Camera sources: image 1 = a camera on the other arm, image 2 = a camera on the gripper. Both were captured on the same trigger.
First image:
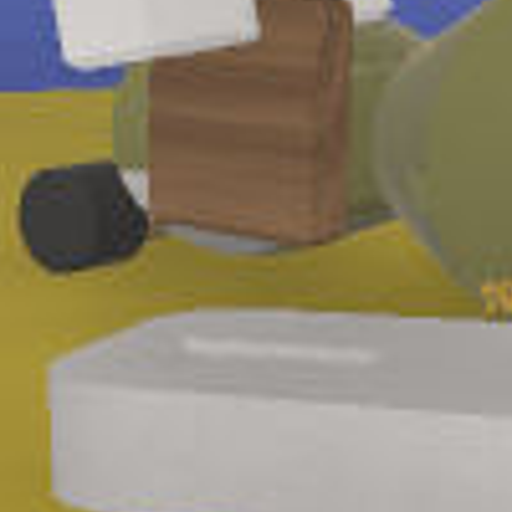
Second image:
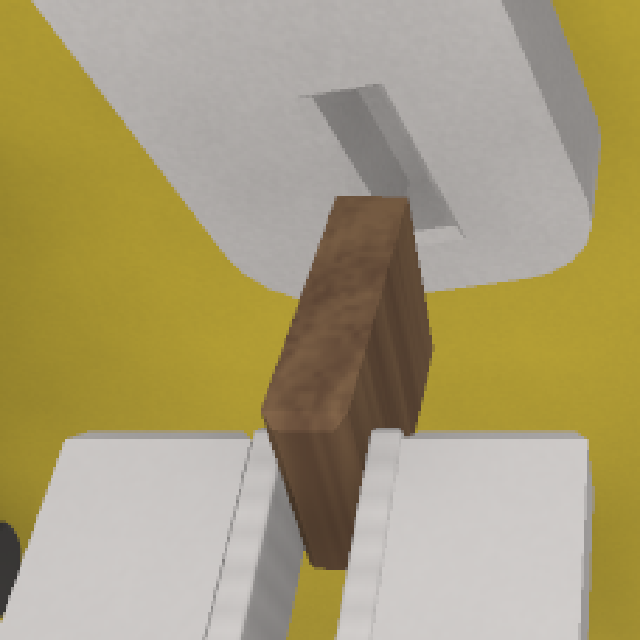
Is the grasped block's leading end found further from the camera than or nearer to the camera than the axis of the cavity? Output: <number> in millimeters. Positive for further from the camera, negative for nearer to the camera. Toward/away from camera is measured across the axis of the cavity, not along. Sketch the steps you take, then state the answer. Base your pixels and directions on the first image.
The first image: leading end at (245, 232), cavity at (264, 352)
The second image: leading end at (389, 268), cavity at (384, 172)
Let g be the gap along the axis, d the offset away from the first image's camera, and s the offset to the right in the first image
s ≈ -1.3 mm
In the first image it looks 11.4 mm out along the axis: 0.98 g + 0.2 d = 11.4
In the second image it looks 2.8 mm across the axis (right is positive): -0.55 d - 0.84 s = 2.8
Solving: g = 12.3 mm, d = -3.1 mm
Final answer: -3.1

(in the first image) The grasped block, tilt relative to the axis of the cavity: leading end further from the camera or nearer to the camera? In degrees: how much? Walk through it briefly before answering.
If it were straight, the grasped block would be seen about 82° from end-on
It's seen about 78° from end-on
Its rear end leans 82 - 78 = 4° nearer to the camera, so its leading end points further from the camera
Final answer: Further, 4°

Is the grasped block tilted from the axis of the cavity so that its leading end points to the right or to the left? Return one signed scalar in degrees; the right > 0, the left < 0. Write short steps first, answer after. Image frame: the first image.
Leading end at (245, 232)
10 mm back along its center line: (247, 128)
If it were straight, that would be at (241, 127)
The difference has a component of 5.6 px to the right
At about 10.67 px/mm, that's 5.6 / 10.67 = 0.5 mm
Its rear end leans asin(0.5 / 10) = 3° that way, so its leading end points to the left
Final answer: -3

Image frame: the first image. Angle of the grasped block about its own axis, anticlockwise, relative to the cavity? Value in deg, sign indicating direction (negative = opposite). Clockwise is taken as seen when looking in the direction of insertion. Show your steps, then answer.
Across its leading end, its midline runs from (175, 219) to (320, 245)
Matched to the cavity, that would run from (163, 223) to (331, 241)
So it's rolled about 14° clockwise
Final answer: -14

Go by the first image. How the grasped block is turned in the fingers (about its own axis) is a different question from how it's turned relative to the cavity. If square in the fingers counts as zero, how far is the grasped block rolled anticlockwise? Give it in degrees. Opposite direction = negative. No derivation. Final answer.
0
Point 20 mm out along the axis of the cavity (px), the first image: (256, 148)
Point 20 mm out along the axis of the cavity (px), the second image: (333, 345)
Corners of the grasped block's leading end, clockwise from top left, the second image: (351, 196), (400, 197), (424, 333), (380, 333)
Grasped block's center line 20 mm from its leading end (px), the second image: (334, 466)
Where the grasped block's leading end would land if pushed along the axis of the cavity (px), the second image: (416, 168)
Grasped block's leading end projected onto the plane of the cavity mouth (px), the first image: (250, 359)
